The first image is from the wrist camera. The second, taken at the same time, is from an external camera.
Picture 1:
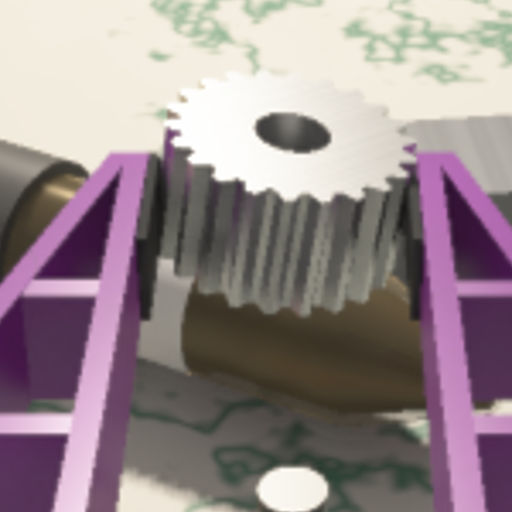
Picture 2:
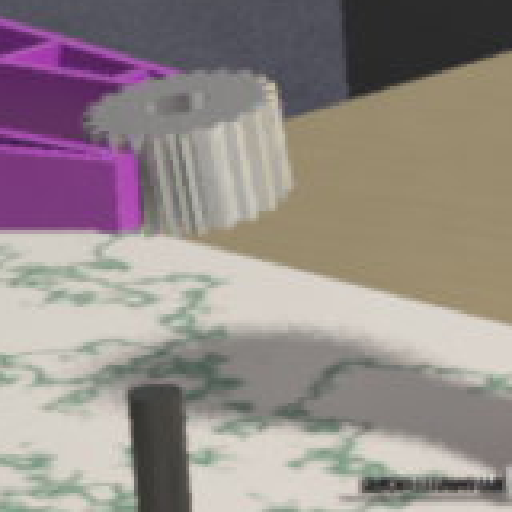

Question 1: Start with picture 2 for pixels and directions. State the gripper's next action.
Tilt the held gear's rear end 6 degrees to the right and 7 degrees away from the viewer, pivoting on its leading end. Move the held gear 6 mm to the left and 3 mm away from the viewer. Then slide it straight on.
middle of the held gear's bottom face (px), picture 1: (273, 242)
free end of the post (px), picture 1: (292, 489)
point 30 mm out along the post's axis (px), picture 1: (290, 221)
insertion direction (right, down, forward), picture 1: [0.00, 0.83, 0.55]
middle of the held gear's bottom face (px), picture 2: (195, 199)
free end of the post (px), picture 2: (154, 391)
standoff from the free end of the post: 23 mm
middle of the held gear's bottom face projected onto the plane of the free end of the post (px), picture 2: (211, 396)
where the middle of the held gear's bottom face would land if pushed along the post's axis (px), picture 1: (276, 442)
